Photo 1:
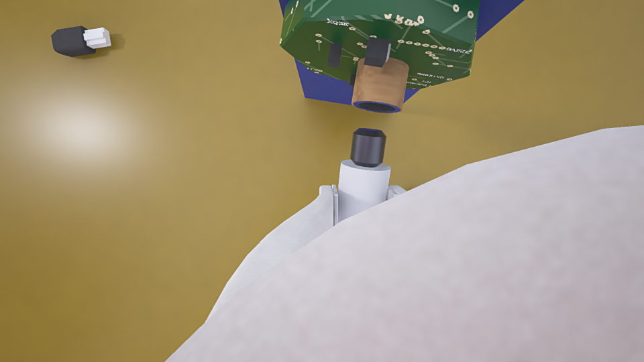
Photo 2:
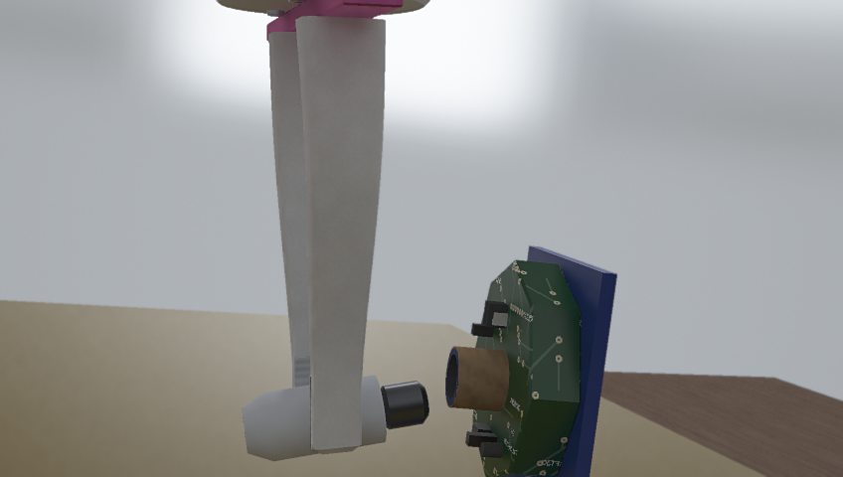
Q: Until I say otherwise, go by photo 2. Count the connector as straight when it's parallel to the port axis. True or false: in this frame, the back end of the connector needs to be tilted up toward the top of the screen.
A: True
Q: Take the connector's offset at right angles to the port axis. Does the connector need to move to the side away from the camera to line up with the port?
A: No
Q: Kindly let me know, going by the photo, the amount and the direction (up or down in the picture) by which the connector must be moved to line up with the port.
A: Up, 7.7 mm
